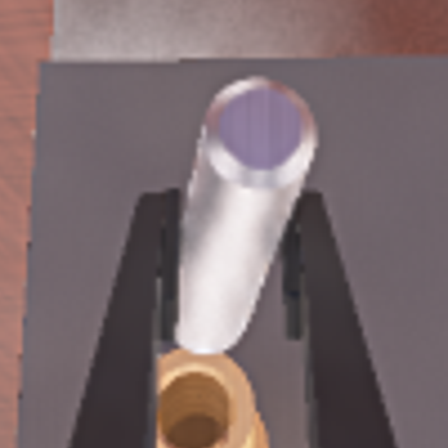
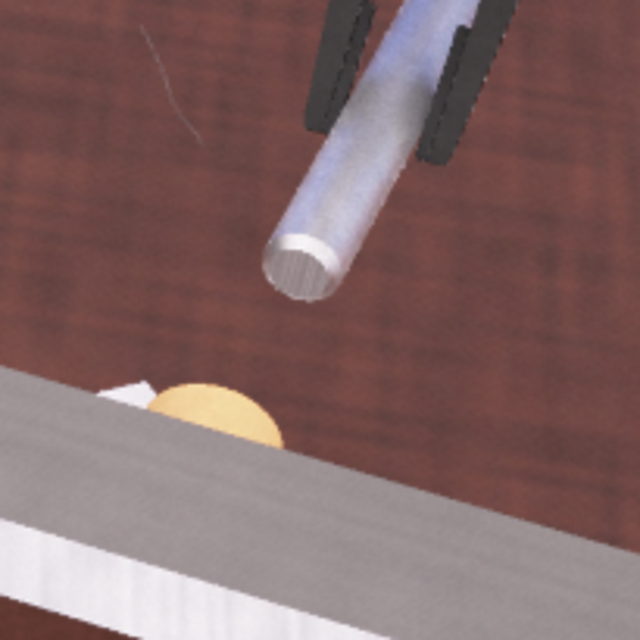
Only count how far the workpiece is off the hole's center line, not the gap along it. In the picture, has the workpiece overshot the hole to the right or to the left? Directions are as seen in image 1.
It has overshot to the right.

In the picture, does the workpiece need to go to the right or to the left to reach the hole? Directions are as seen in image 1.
It needs to go to the left.

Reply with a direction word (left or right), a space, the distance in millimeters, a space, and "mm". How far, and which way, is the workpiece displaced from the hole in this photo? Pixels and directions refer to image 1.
right 1.8 mm

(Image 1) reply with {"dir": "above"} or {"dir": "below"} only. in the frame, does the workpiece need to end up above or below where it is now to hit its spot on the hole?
{"dir": "below"}

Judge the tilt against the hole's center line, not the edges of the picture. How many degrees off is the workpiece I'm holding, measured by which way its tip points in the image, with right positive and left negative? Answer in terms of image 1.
-5°
